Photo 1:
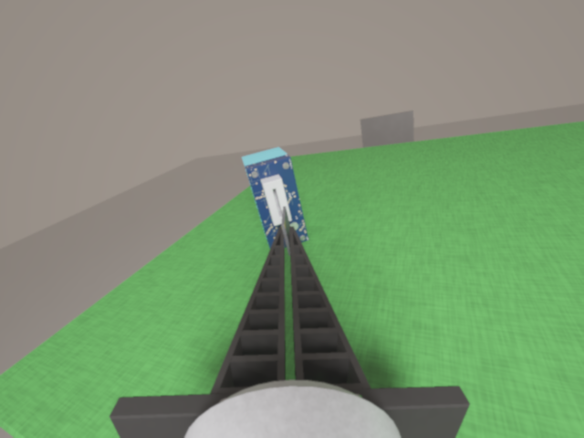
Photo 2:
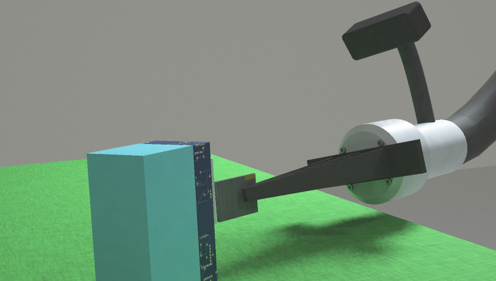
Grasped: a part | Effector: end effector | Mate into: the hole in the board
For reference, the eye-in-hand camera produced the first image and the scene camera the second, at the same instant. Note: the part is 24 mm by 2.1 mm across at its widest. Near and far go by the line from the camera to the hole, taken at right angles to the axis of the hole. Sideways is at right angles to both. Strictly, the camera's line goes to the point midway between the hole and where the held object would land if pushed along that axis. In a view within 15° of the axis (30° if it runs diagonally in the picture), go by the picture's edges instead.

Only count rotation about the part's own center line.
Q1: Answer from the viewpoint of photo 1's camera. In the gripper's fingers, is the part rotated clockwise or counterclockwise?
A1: counterclockwise

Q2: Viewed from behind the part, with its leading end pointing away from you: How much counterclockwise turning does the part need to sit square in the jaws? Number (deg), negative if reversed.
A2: -11
